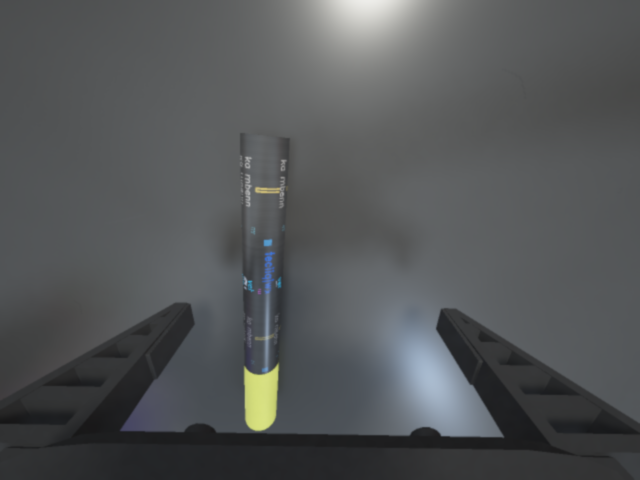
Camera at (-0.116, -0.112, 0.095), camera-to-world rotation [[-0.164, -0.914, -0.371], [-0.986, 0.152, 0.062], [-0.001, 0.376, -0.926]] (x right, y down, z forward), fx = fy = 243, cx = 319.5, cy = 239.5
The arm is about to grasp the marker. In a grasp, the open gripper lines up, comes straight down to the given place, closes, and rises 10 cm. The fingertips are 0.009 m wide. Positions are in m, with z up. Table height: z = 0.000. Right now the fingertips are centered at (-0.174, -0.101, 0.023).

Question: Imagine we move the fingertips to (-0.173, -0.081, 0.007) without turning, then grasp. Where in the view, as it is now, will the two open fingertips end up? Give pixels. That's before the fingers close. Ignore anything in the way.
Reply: (165, 293) and (374, 298)

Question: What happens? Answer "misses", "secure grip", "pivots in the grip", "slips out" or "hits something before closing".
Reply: secure grip

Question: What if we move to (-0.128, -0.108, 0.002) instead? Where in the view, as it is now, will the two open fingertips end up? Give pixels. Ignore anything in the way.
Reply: (194, 173) and (435, 179)

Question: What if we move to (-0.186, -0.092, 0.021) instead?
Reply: (185, 337) and (413, 342)

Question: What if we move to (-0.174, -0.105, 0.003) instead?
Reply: (225, 282) and (428, 286)
